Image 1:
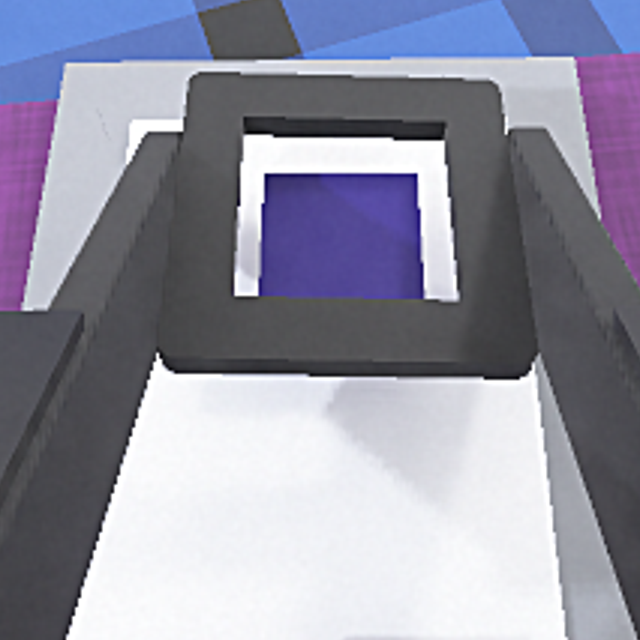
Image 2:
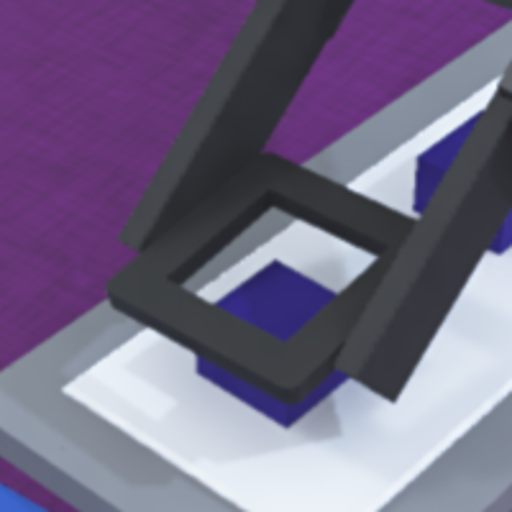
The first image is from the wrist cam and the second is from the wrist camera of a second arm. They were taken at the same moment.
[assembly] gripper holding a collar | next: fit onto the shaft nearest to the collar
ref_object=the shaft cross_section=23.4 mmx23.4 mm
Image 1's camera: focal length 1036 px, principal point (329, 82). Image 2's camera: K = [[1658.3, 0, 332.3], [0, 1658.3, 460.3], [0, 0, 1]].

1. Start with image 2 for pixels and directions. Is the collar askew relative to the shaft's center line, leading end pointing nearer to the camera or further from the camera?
further
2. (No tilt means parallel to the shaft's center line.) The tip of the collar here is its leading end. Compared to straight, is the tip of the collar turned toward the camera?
No
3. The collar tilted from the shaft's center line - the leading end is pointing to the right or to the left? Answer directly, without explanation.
right
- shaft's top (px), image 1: (341, 242)
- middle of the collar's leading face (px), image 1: (345, 221)
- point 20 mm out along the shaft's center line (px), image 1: (339, 174)
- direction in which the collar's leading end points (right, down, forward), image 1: [-0.04, 0.67, 0.75]
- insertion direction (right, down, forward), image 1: [0.02, 0.56, 0.83]
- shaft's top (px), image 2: (281, 314)
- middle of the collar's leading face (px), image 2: (280, 280)
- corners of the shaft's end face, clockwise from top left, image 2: (193, 317), (275, 258), (368, 310), (287, 374)
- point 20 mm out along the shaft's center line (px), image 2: (281, 230)
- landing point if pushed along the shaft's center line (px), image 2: (280, 311)
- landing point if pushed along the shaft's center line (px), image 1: (345, 245)
